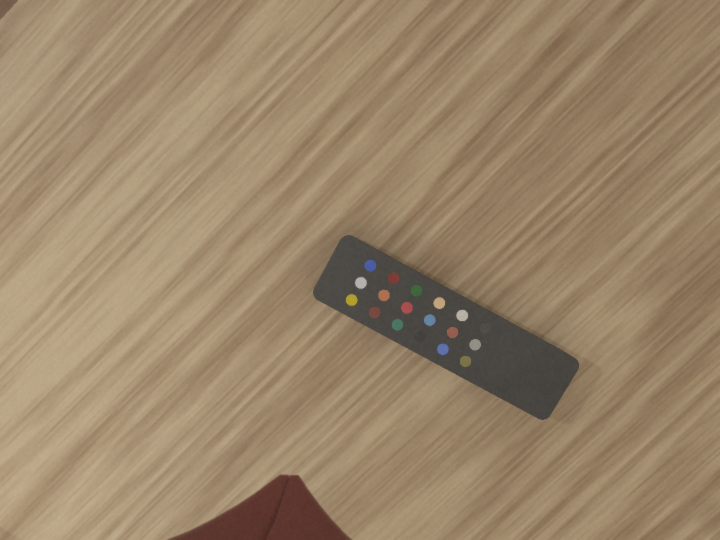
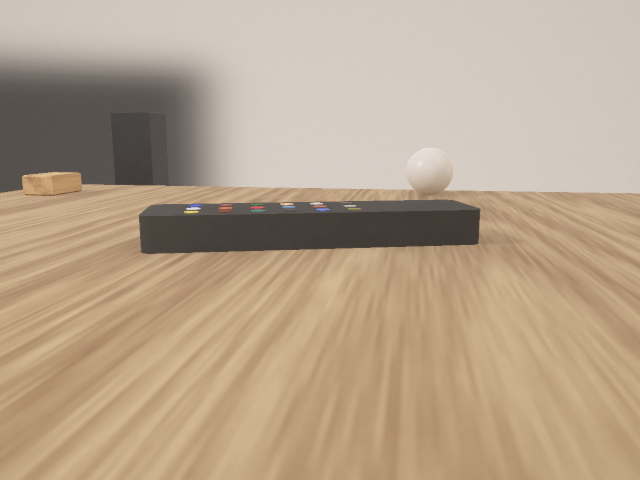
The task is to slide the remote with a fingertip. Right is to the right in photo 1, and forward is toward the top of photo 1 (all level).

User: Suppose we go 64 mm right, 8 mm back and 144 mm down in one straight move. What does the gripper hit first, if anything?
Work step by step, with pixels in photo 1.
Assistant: Path of the gripper's tip: [289, 499] to [439, 368]
Height above the table: 178 mm to 34 mm
Nothing is in the way.
Answer: Nothing
